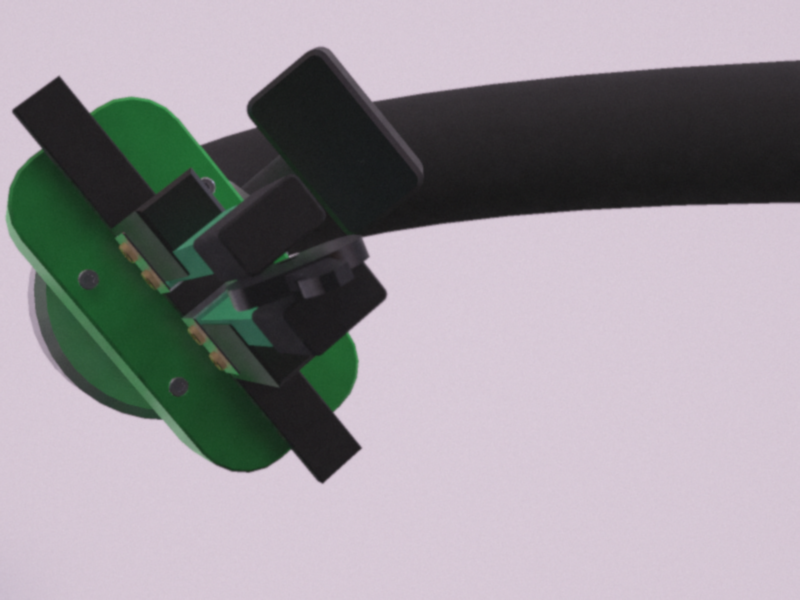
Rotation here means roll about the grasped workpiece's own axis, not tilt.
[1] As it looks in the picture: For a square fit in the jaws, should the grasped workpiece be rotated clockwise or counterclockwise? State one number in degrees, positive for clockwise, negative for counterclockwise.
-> -16.1
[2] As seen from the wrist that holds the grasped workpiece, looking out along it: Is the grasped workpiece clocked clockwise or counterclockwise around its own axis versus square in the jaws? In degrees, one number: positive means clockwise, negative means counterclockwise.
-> -16.1
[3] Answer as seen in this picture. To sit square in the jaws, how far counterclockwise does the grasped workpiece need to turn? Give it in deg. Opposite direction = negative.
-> +16.1
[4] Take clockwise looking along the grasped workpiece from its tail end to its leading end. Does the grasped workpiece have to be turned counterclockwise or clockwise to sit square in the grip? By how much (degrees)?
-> 16.1° clockwise
